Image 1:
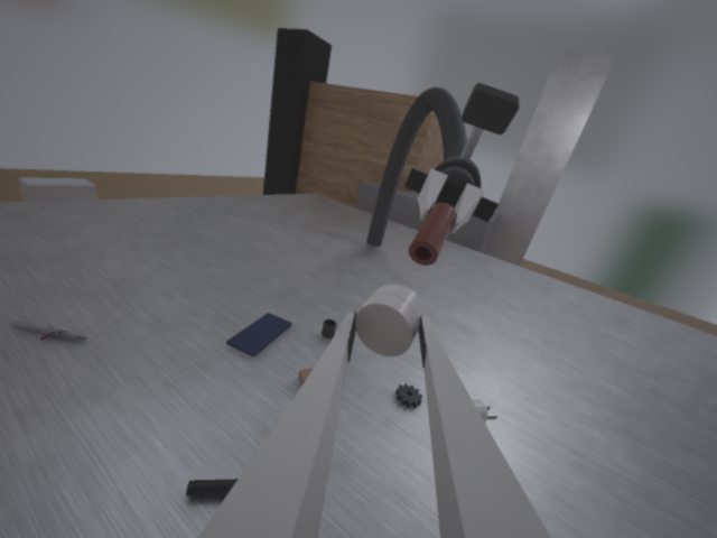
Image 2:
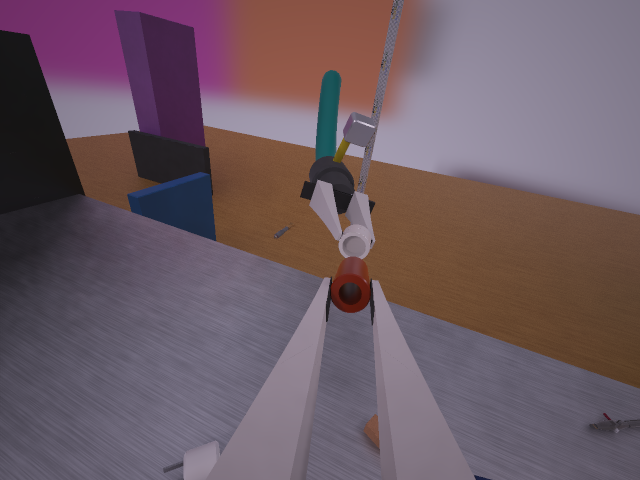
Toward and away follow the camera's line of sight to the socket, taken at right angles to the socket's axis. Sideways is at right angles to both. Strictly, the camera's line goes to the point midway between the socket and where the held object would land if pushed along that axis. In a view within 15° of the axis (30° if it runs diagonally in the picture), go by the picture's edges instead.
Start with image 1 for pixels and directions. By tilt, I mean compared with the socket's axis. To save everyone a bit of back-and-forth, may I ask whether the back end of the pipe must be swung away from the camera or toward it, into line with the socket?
Away

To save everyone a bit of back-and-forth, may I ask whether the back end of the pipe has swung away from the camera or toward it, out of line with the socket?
Toward

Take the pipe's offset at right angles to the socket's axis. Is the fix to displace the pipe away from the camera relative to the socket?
Yes

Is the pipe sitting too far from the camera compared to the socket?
No

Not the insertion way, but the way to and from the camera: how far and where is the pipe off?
7.8 mm too close to the camera

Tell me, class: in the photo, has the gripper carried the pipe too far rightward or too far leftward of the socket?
It has carried it too far leftward.

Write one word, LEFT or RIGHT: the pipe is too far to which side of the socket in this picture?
LEFT

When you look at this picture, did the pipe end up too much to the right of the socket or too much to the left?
left
